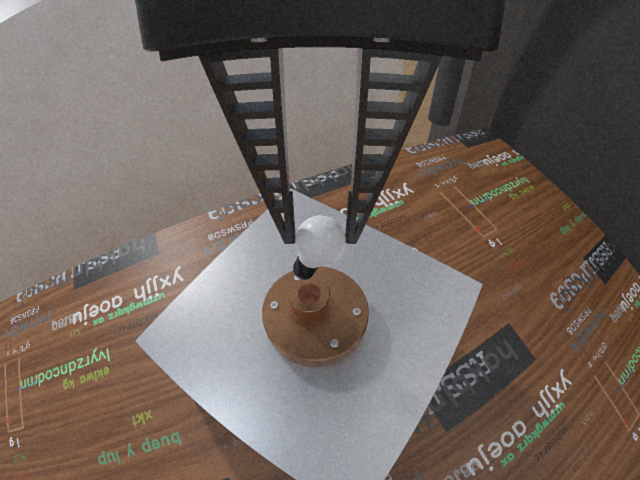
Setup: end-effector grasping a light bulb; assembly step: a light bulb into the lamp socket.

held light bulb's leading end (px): (302, 270)
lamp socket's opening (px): (309, 293)
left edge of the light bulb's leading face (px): (292, 269)
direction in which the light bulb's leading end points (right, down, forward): [-0.36, 0.60, 0.72]
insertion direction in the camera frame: [0.00, 0.62, 0.78]
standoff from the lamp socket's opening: 18.7 mm
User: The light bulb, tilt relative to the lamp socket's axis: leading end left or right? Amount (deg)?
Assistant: 21° left
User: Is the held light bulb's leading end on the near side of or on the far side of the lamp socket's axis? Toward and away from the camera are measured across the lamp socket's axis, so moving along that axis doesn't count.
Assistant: far side
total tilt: 21°
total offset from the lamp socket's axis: 4.3 mm
